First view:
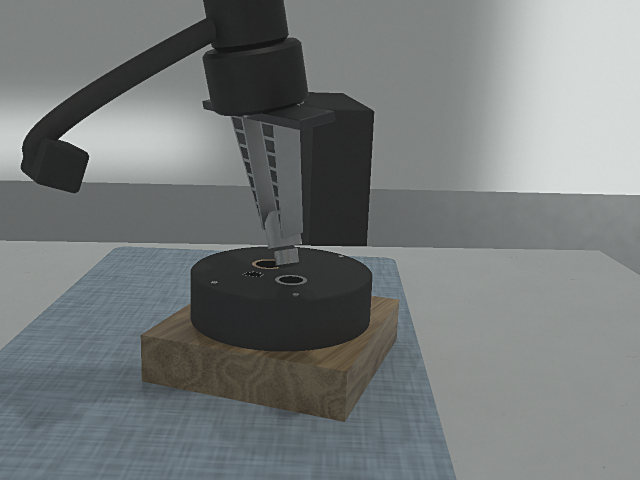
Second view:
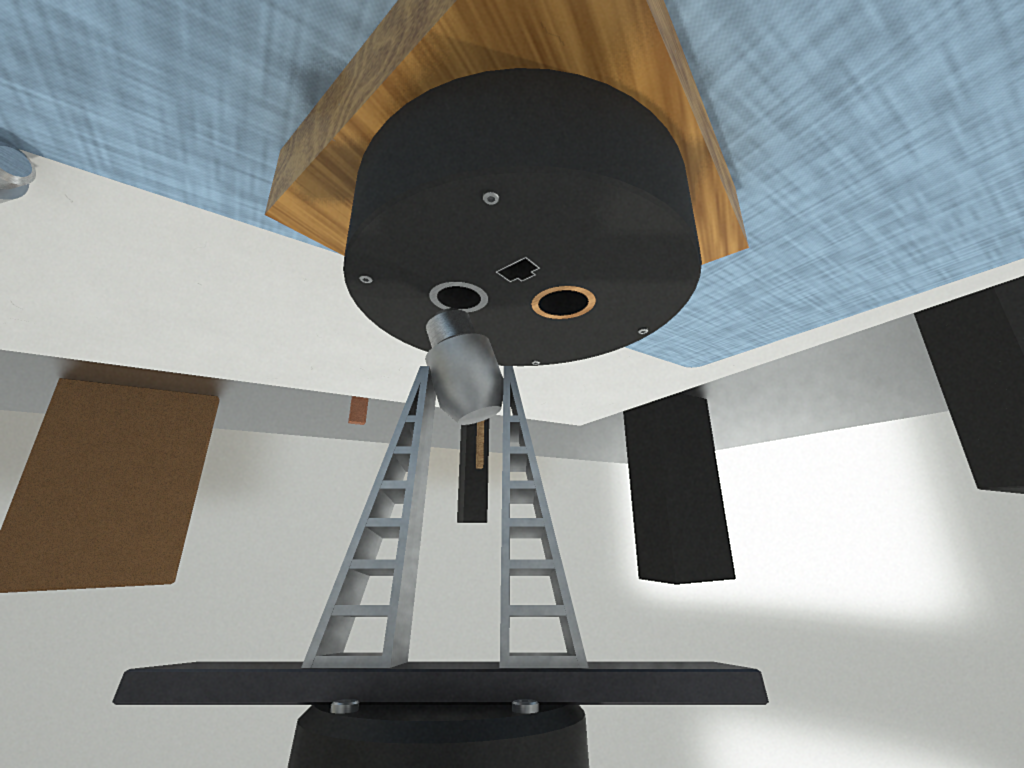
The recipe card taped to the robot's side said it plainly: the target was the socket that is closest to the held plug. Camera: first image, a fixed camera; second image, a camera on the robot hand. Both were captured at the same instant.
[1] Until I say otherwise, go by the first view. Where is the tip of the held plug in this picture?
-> [288, 267]
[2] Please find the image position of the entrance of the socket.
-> [291, 279]
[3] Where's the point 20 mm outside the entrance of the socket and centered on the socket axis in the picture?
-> [291, 251]
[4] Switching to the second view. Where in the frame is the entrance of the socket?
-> [459, 298]
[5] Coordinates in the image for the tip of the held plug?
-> [446, 317]
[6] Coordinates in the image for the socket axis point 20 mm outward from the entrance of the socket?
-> [456, 347]
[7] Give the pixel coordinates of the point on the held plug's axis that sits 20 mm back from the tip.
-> [463, 366]
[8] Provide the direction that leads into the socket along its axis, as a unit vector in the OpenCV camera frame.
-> [0.00, -0.94, 0.33]
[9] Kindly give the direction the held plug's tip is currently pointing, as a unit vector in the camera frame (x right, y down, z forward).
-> [-0.34, -0.89, 0.31]
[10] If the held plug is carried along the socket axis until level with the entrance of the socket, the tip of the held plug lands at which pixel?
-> [447, 291]
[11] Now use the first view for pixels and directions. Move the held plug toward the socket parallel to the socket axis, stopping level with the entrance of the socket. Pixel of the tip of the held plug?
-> [287, 282]
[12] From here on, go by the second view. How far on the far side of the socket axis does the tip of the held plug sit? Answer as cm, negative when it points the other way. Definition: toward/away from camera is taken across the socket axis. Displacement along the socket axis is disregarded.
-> -0.41
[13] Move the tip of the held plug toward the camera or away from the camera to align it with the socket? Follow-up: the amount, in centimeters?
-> 0.41 cm away
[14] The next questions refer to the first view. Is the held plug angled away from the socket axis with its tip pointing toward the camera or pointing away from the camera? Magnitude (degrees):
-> 17.2° toward
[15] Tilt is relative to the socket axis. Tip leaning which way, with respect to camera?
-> Toward the camera.
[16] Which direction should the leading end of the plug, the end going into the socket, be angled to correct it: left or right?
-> left
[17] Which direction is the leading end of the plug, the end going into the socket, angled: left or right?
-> right
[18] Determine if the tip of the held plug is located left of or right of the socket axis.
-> left
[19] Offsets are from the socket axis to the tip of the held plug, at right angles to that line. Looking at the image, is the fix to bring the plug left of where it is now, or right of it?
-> The fix is to bring it right.
